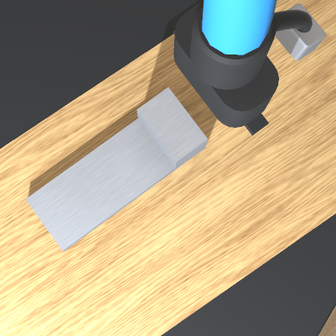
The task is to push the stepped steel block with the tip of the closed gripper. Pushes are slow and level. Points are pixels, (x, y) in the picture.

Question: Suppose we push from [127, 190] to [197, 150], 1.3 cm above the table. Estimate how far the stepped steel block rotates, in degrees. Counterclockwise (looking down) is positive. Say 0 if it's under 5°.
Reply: 8
